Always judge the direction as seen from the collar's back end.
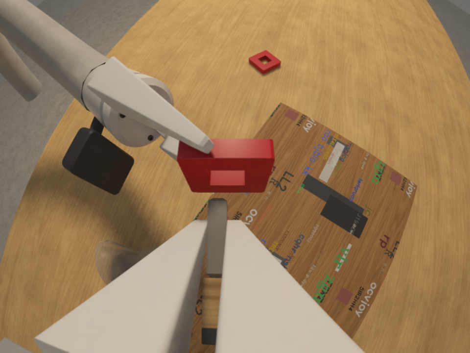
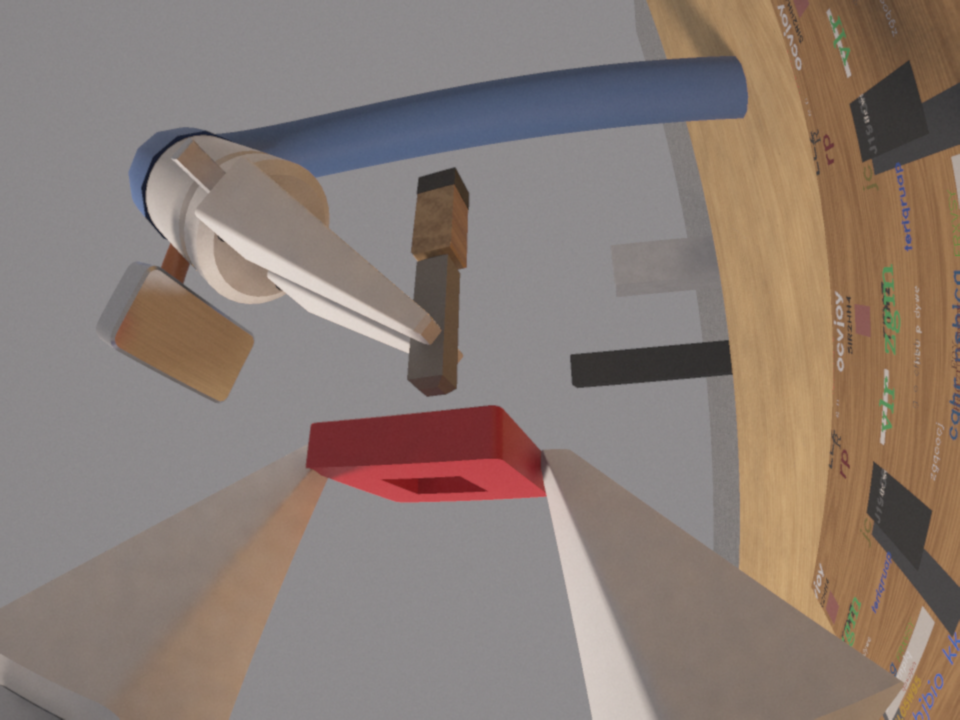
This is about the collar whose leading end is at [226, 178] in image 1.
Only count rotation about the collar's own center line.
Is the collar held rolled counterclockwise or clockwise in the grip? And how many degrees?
20° counterclockwise
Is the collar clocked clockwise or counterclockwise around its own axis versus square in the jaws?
Counterclockwise
